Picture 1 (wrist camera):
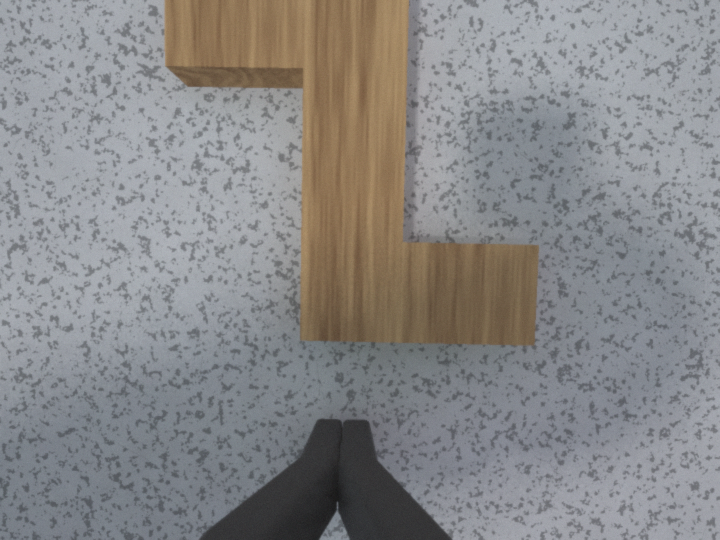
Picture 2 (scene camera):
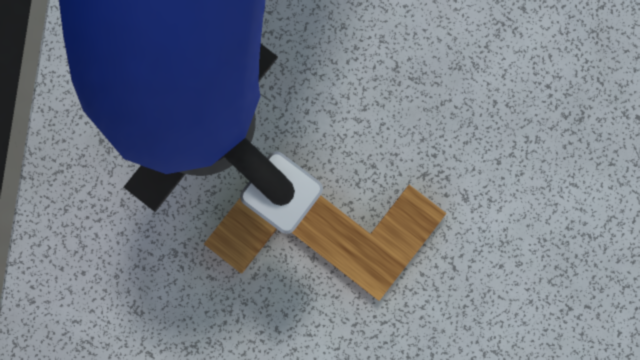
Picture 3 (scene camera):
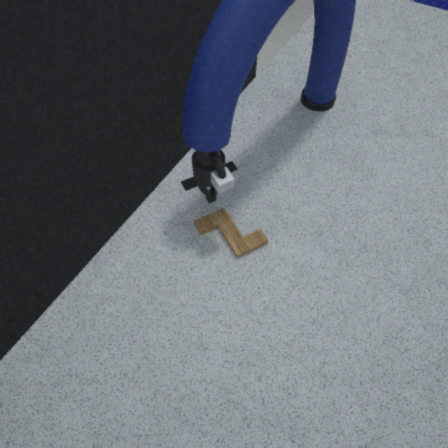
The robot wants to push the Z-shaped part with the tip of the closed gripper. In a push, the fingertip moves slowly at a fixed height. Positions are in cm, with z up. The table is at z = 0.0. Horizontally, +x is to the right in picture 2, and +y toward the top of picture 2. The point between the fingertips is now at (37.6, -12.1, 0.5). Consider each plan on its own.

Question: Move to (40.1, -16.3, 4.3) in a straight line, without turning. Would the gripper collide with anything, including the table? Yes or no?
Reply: No

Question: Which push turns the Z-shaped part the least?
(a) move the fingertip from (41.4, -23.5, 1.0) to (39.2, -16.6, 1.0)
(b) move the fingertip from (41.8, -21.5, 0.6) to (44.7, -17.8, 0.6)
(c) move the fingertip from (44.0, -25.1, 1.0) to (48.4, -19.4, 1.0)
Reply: (b)

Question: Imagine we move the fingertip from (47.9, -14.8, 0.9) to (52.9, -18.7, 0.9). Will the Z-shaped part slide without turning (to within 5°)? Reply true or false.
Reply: false

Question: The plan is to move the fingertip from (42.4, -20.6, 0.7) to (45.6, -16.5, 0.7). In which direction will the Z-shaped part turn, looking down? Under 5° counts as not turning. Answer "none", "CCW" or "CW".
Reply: none

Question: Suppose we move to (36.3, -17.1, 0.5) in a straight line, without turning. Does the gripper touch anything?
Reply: No.

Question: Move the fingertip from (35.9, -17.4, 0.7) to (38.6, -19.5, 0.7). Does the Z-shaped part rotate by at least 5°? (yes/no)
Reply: yes

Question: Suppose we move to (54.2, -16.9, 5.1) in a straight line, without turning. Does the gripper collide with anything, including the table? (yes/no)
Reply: yes

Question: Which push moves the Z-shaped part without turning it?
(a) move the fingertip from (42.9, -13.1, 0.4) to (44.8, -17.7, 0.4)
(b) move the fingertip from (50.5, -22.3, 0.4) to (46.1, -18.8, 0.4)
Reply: (b)

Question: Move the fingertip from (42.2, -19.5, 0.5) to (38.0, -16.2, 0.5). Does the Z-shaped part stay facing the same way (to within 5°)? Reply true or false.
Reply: false

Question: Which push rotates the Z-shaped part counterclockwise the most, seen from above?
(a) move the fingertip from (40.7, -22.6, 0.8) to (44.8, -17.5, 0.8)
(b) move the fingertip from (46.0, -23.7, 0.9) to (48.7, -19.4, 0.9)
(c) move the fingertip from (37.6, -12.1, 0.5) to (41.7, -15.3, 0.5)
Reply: (b)
